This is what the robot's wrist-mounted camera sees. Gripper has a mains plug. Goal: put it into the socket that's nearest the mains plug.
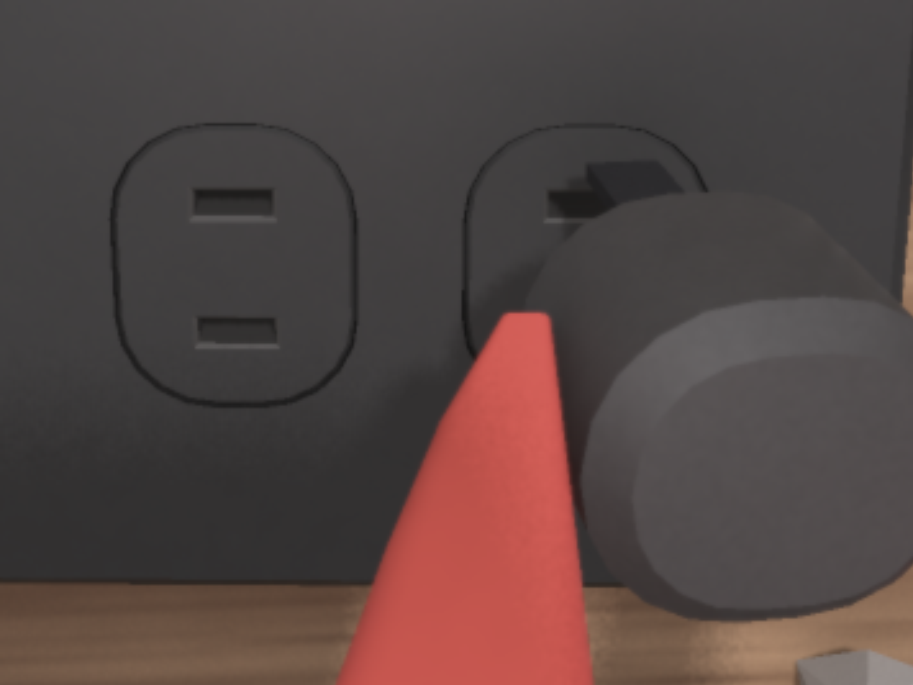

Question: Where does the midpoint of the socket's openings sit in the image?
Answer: [585, 271]
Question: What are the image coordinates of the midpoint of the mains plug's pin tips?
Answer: [618, 236]
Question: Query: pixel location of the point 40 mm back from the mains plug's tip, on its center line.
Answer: [773, 454]
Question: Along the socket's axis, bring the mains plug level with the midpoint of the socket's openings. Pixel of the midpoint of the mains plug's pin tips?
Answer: [611, 213]
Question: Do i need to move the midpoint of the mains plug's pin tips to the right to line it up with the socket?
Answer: No
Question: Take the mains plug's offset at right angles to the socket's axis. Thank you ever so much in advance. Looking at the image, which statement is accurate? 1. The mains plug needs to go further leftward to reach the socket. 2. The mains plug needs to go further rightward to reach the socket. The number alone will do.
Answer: 1
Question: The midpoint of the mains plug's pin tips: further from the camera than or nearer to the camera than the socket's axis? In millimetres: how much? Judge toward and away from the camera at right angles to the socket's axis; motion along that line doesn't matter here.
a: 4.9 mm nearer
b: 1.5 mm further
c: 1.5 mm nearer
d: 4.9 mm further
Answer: a
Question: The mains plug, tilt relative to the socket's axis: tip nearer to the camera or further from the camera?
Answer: Nearer
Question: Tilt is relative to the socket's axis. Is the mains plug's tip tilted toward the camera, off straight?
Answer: Yes.
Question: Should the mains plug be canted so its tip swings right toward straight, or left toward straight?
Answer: Right
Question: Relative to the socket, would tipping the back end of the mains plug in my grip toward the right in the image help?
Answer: No
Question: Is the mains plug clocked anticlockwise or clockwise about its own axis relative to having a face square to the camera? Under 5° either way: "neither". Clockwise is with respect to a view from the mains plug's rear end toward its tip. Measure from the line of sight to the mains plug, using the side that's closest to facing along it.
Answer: Clockwise
